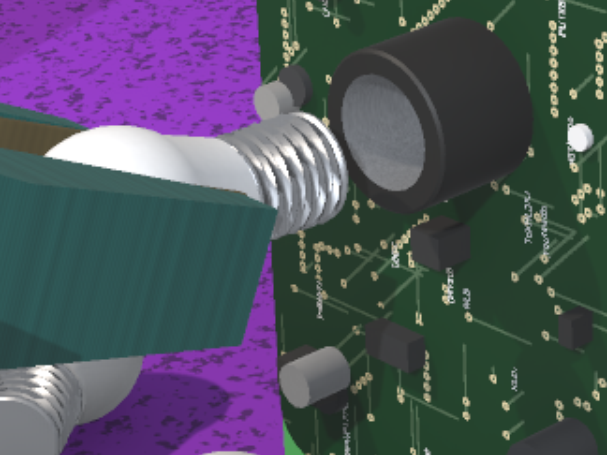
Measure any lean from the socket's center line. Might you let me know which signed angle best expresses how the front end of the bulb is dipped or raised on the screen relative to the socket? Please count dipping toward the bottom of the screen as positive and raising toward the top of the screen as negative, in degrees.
+2°
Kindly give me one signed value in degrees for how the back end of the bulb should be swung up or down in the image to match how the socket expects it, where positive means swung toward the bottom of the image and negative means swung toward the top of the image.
+2°
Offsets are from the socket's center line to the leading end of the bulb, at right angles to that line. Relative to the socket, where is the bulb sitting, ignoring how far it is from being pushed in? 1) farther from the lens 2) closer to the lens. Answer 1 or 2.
1
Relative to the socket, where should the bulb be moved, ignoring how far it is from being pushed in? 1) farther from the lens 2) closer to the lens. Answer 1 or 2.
2
